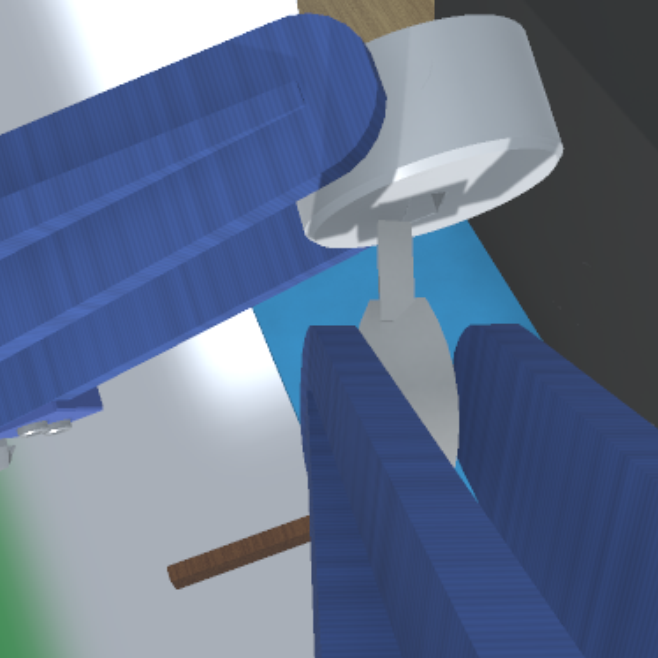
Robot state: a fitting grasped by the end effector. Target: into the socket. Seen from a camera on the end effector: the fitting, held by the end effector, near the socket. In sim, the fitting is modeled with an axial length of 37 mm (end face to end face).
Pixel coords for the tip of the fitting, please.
(393, 231)
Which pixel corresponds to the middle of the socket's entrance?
(424, 207)
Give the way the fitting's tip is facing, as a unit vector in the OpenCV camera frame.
[-0.02, -0.99, 0.11]
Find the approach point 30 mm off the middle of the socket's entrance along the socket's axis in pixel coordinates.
(492, 434)
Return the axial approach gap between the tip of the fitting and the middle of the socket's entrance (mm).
2.4 mm
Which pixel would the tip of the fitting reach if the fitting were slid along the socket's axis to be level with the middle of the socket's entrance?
(388, 213)
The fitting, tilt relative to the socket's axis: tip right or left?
Right
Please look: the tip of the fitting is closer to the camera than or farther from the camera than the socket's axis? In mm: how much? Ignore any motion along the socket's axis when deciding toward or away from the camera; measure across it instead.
Closer, 3.0 mm
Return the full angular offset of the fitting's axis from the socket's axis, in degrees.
13.7°
